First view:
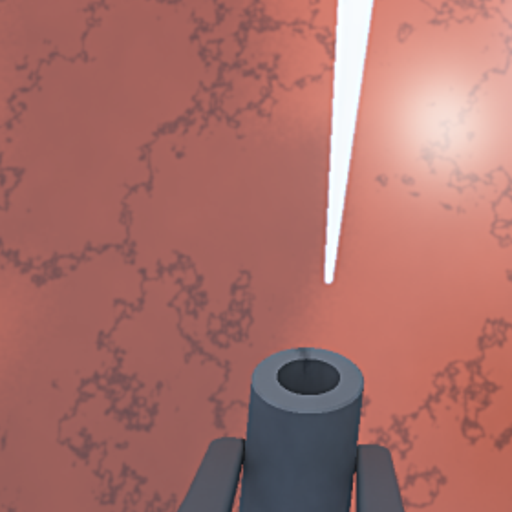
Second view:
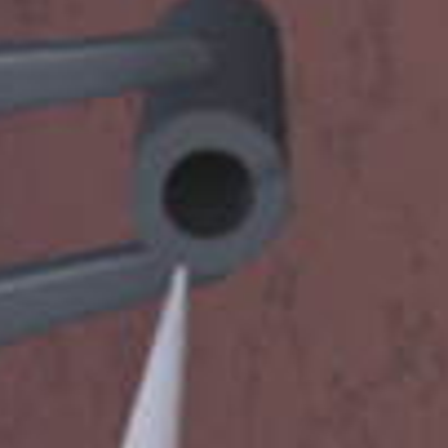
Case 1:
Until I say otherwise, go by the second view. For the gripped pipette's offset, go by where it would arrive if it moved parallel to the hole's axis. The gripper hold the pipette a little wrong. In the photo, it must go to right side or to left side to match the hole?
Right side

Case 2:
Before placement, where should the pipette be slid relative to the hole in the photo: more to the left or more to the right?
It should be slid more to the right.

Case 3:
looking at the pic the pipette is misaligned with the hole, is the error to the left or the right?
to the left

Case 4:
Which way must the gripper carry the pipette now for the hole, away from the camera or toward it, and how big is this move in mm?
Toward the camera, 1.9 mm.

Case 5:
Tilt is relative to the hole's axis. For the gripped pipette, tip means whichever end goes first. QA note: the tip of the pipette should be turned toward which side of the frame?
Left

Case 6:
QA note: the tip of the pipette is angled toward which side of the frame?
Right

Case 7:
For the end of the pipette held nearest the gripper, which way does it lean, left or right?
left
